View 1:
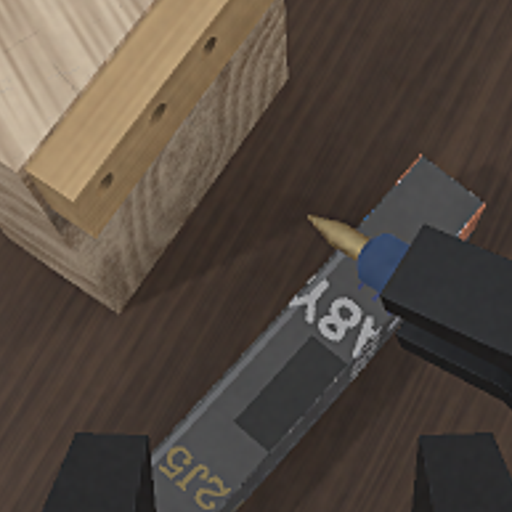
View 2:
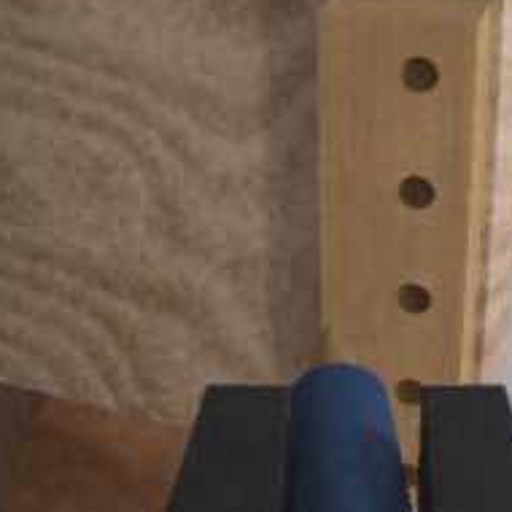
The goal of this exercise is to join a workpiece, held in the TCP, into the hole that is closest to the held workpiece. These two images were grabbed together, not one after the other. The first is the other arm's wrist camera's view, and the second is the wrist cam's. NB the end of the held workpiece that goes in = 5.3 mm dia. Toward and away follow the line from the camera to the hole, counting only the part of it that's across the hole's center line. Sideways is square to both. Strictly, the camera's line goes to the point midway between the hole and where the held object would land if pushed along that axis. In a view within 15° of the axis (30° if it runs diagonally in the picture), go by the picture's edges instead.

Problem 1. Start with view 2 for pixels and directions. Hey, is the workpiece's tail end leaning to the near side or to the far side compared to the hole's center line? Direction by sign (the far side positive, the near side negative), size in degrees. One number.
-14
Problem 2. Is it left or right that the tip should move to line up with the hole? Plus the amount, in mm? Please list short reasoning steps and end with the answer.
Tip at (327,327), hole at (416,192)
Gap along the axis ≈ 39.3 mm
Pushed straight in, it lands at (401,182)
Its miss has a component of 17.9 px left
Scale that way ≈ 6.63 px/mm
Offset = 17.9 / 6.63 = 2.7 mm
Answer: 2.7 mm right
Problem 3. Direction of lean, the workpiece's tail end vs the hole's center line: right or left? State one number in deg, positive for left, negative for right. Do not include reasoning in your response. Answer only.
-16
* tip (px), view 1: (309,216)
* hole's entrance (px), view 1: (157,114)
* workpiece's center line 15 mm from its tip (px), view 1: (364,250)
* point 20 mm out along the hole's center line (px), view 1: (234,161)
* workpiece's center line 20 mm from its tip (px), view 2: (338,416)
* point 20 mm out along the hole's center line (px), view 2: (384,259)
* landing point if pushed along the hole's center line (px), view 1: (155,124)
